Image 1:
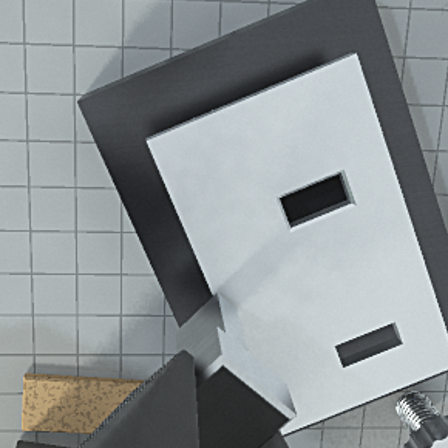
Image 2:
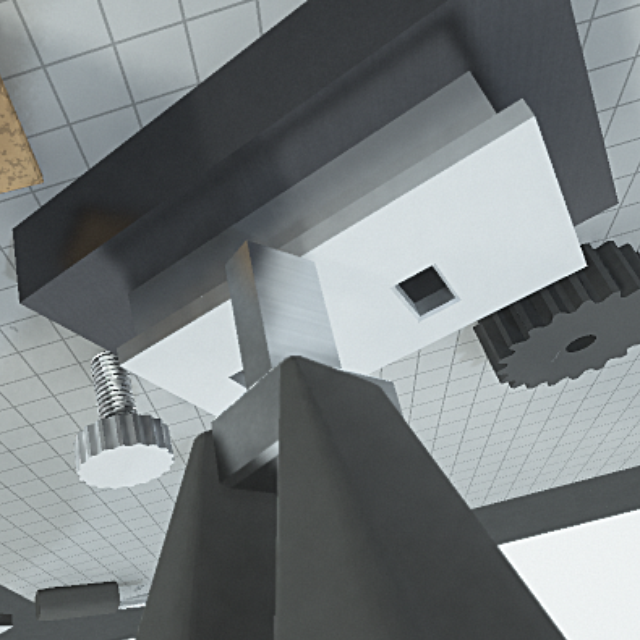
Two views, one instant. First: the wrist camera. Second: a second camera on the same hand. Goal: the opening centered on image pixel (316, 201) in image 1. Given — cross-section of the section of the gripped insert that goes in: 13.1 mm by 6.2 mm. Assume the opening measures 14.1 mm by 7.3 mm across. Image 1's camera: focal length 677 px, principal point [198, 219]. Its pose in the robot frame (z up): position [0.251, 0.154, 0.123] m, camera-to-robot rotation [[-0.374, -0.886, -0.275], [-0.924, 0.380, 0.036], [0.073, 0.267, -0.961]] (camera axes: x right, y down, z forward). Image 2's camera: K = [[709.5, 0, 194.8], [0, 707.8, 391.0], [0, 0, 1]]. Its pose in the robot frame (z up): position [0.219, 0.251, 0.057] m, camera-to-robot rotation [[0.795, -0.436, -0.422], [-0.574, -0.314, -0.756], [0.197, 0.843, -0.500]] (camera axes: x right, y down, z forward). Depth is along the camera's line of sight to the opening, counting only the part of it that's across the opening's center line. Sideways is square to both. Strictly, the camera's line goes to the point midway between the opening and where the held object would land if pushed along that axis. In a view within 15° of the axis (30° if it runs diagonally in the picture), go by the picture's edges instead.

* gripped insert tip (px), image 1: [206, 320]
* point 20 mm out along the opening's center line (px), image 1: [342, 227]
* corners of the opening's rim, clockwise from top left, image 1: [279, 198], [342, 173], [352, 204], [291, 229]
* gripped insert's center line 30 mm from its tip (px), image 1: [219, 403]
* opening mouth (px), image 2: [426, 294]
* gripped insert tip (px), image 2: [270, 263]
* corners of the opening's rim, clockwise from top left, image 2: [394, 287], [432, 267], [457, 300], [421, 319]
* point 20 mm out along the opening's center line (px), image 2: [469, 386]
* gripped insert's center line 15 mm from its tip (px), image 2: [287, 342]
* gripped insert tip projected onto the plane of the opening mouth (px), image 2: [268, 259]
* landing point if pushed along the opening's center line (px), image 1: [206, 319]
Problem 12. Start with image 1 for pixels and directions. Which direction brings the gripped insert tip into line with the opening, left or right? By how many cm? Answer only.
right, 3.26 cm
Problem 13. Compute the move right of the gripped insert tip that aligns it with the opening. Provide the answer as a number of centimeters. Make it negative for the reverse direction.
3.26
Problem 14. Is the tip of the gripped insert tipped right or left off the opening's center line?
right
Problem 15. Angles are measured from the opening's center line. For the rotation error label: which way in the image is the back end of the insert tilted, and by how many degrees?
Left, 2°
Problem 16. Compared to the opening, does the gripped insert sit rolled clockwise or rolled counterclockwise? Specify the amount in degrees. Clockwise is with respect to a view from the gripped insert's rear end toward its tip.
counterclockwise, 24°
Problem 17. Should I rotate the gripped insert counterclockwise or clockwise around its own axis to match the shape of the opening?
clockwise
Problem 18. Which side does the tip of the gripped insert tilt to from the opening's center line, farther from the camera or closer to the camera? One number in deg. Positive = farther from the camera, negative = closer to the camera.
-4
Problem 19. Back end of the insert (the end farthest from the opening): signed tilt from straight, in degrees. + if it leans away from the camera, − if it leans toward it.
4°
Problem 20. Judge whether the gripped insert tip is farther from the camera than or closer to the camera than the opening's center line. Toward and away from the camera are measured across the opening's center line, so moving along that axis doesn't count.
farther
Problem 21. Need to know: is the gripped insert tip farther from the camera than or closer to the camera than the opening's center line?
farther
